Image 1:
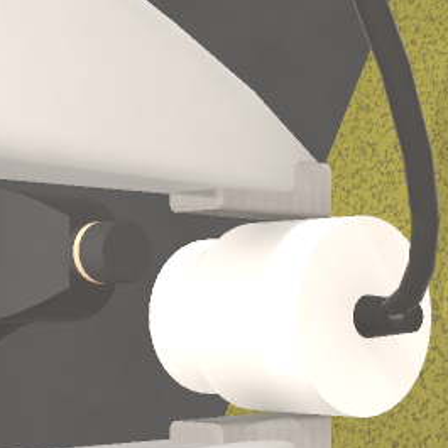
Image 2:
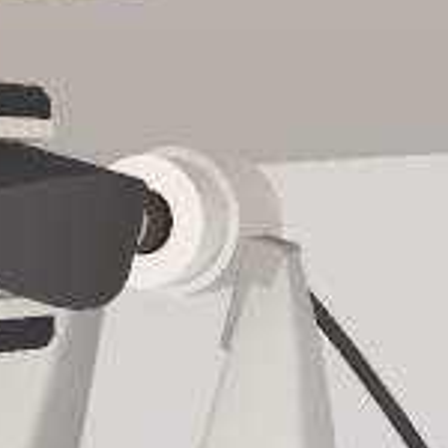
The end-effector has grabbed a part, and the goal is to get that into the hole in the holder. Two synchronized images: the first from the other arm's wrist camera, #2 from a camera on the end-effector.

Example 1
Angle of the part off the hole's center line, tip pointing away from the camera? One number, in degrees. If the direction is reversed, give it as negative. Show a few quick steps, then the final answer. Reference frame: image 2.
If it were straight, the part would be seen about 27° from end-on
It's seen about 27° from end-on
Its tail end leans 27 - 27 = 0°
Answer: 0
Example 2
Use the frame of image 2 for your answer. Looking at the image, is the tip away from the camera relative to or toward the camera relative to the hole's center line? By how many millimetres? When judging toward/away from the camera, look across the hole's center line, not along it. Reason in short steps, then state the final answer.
Image 2: tip at (135, 220), hole at (142, 221)
Image 1: tip at (127, 251), hole at (211, 316)
Let g be the gap along the axis, d the offset away from image 2's camera, and s the offset downward in image 2
s ≈ -0.1 mm
In image 2 it looks 0.9 mm out along the axis: 0.46 g + 0.89 d = 0.9
In image 1 it looks 10.3 mm out along the axis: 0.65 g + 0.19 d + 0.73 s = 10.3
Solving: g = 18.5 mm, d = -8.5 mm
Answer: Toward, 8.5 mm
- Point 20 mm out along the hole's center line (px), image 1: (104, 316)
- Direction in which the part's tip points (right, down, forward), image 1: [0.79, 0.00, -0.62]
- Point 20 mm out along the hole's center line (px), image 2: (65, 220)
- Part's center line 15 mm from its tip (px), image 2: (71, 219)
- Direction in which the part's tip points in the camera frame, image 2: [0.35, -0.02, 0.94]
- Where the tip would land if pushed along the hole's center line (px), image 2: (200, 221)
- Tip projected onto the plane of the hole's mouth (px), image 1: (226, 245)
